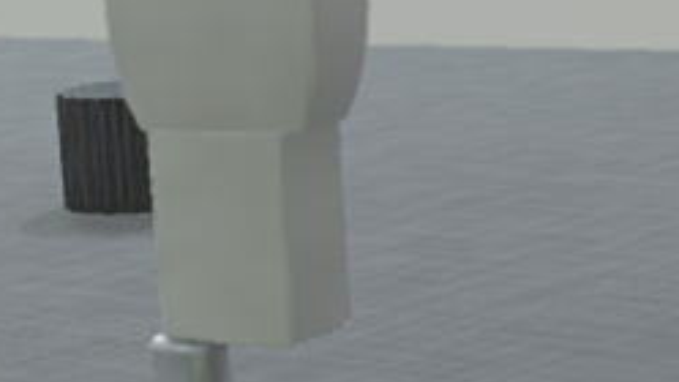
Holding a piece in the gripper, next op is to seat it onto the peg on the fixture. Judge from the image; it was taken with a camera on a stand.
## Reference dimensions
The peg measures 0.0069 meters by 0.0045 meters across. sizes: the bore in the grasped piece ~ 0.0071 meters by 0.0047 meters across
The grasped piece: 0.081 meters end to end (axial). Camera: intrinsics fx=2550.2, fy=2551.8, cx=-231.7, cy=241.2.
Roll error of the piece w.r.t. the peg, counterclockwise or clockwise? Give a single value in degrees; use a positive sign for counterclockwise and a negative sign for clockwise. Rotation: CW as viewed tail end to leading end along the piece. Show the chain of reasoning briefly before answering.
Across its leading end, its midline runs from (192, 326) to (324, 336)
Matched to the peg, that would run from (198, 324) to (318, 338)
So it's rolled about 8° counterclockwise
=> 8
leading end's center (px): (257, 331)
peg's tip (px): (187, 338)
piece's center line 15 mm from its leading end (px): (244, 144)
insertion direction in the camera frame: [0.10, 0.98, 0.17]
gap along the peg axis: 0.1 mm
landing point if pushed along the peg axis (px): (257, 333)
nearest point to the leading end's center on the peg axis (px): (187, 336)
